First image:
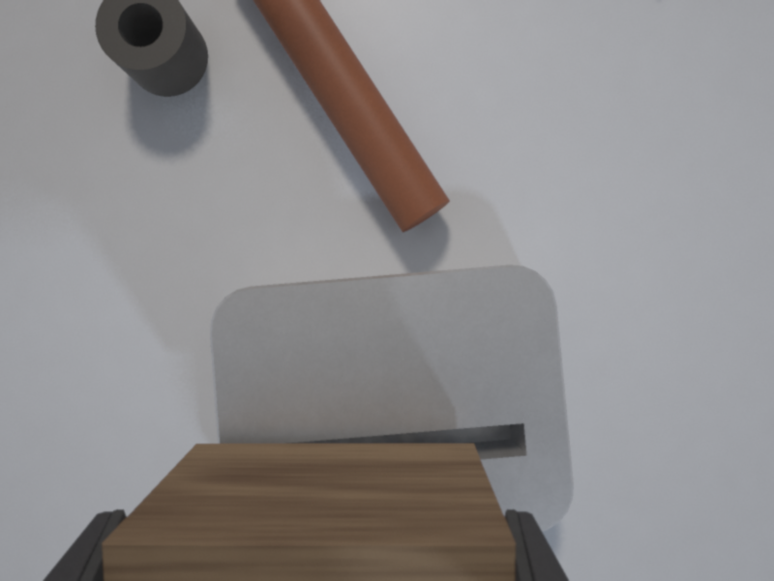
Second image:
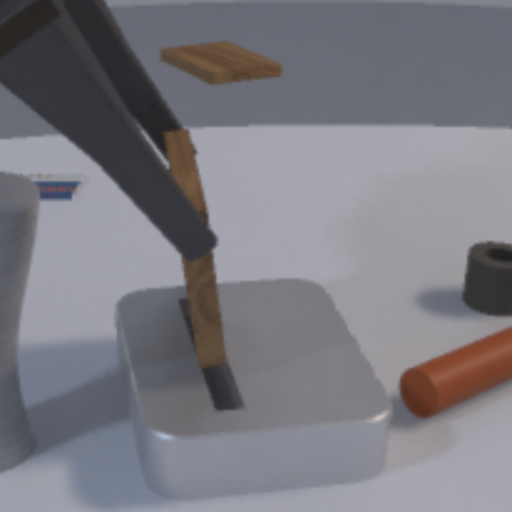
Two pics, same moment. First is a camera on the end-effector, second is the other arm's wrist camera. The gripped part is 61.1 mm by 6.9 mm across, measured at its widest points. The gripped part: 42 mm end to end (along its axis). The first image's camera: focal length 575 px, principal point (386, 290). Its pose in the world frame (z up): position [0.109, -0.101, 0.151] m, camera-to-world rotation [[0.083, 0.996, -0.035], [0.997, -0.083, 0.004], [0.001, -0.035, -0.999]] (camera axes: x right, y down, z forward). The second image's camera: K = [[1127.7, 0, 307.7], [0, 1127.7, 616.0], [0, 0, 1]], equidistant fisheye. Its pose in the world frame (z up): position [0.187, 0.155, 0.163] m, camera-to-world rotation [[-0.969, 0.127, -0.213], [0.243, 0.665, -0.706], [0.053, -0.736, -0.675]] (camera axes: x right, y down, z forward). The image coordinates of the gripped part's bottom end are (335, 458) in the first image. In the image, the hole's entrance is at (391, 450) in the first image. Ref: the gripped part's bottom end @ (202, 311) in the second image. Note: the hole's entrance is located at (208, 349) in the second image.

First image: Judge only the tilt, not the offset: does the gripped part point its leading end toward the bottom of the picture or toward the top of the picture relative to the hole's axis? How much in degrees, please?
7.0° up
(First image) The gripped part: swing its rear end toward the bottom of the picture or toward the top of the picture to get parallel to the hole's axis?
Up
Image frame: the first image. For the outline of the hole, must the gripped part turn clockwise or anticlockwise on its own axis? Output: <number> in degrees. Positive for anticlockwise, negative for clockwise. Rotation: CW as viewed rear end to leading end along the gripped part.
4.8
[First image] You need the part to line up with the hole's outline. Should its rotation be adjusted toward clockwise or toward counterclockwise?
It should be adjusted toward counterclockwise.
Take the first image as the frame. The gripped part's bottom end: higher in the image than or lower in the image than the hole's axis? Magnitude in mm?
0.5 mm lower
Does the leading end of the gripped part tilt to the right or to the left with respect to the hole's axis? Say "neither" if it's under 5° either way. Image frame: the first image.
neither
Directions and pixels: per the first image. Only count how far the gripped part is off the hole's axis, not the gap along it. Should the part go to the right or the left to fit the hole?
It should go to the right.
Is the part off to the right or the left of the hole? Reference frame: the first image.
It's off to the left.
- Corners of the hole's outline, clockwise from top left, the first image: (256, 445), (524, 423), (527, 455), (259, 478)
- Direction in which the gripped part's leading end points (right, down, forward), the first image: [0.00, -0.09, 1.00]
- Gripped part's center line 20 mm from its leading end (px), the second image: (193, 244)
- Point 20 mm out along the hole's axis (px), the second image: (209, 280)
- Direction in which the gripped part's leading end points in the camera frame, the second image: [0.07, 0.72, 0.69]
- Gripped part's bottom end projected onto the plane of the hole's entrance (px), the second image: (202, 327)
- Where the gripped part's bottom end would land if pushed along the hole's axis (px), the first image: (337, 452)
